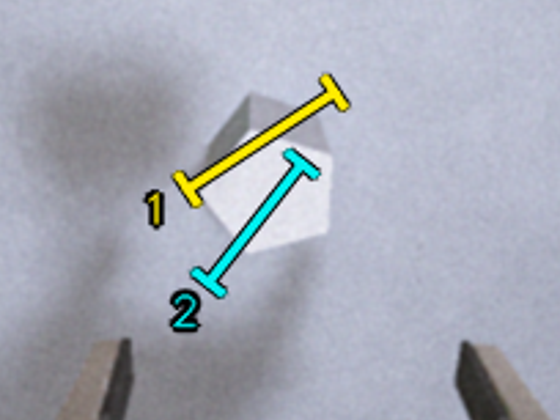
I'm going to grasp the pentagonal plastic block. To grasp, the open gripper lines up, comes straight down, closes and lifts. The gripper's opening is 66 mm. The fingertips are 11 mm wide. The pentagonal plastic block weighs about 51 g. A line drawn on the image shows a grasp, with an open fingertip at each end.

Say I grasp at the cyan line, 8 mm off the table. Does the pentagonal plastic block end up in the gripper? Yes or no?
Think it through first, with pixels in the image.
Open fingertips: [208, 282] and [301, 163]
Way in: a finger hits the pentagonal plastic block at [298, 197].
Answer: No
